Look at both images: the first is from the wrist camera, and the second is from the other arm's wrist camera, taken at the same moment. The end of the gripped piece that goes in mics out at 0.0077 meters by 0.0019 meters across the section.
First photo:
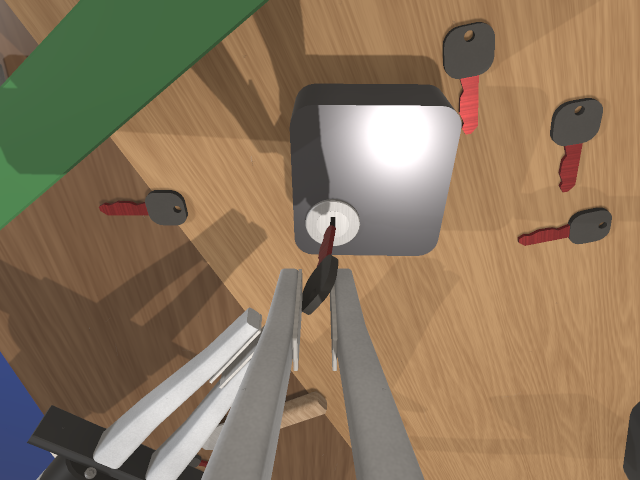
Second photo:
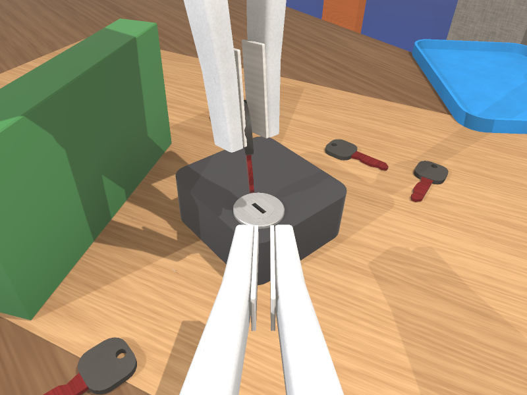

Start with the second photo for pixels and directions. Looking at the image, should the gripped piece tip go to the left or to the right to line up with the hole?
Right

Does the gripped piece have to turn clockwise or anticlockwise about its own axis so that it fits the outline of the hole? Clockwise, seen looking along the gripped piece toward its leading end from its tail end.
Anticlockwise

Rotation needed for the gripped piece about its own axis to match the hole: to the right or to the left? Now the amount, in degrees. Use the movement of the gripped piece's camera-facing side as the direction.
Right, 31.8 deg

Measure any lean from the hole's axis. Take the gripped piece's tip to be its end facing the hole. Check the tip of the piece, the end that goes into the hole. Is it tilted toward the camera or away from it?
Away from it

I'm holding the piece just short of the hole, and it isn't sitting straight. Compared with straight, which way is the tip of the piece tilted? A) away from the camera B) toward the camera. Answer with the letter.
A

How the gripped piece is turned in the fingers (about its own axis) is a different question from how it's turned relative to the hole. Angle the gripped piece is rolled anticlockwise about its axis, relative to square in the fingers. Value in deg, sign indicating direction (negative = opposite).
-31.8

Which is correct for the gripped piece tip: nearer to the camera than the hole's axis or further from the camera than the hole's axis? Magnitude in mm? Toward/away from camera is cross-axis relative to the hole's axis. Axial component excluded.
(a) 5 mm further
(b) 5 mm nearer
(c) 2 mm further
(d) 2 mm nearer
c

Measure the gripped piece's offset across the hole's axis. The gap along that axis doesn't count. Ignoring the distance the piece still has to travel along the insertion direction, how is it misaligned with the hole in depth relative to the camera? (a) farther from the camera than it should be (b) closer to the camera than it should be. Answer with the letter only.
a
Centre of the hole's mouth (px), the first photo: (332, 224)
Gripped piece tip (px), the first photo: (329, 228)
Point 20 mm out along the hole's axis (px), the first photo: (332, 253)
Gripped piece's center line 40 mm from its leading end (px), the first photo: (316, 297)
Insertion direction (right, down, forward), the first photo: [0.02, -0.59, 0.81]
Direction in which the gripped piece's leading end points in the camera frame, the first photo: [0.13, -0.58, 0.80]
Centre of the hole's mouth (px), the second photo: (258, 208)
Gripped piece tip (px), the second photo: (251, 190)
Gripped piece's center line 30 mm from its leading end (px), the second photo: (246, 135)
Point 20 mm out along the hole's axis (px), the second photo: (260, 172)
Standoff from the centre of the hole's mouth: 8 mm
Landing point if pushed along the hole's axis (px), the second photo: (251, 205)
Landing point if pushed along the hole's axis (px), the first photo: (329, 217)

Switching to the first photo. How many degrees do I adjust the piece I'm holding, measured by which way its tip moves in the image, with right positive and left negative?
-5.9°

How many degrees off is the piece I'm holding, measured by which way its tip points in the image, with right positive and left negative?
5.9°
